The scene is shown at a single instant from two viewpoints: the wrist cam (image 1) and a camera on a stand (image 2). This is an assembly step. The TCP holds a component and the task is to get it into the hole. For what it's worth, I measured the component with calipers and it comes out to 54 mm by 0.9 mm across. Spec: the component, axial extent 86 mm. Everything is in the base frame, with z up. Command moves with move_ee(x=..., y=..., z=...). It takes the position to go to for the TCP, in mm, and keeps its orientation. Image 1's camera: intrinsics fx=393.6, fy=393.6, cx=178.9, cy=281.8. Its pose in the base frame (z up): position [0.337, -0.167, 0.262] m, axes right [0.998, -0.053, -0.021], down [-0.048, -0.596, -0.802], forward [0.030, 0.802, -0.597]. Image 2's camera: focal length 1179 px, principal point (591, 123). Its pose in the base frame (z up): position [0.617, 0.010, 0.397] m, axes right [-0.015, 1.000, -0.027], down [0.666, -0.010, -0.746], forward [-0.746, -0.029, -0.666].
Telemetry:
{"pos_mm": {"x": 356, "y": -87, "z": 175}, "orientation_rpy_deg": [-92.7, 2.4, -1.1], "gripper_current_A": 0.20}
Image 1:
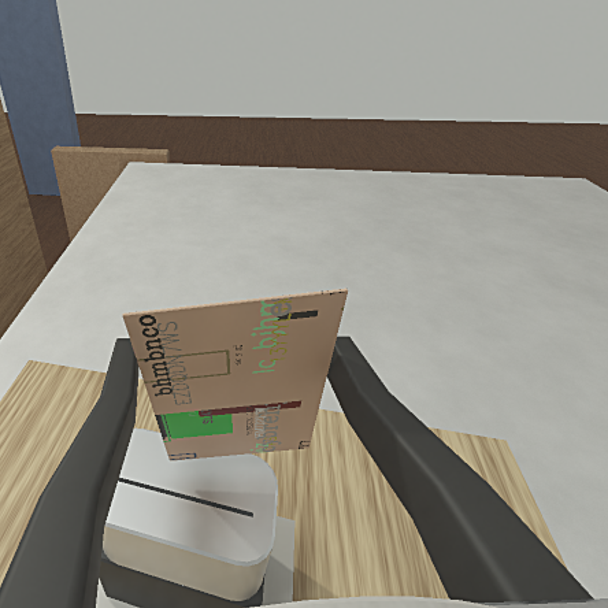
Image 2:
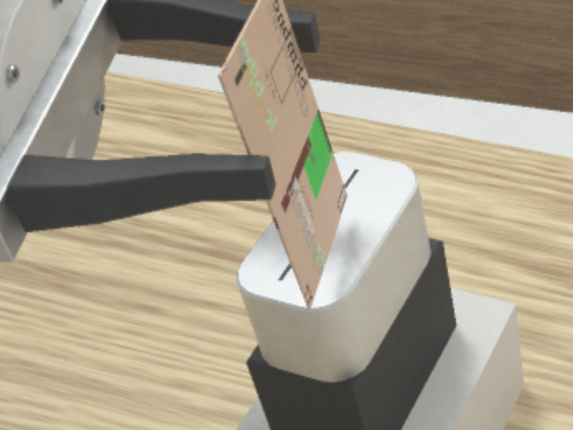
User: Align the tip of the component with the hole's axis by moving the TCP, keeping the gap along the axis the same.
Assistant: move_ee(x=333, y=-96, z=175)
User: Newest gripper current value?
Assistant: 0.20 A
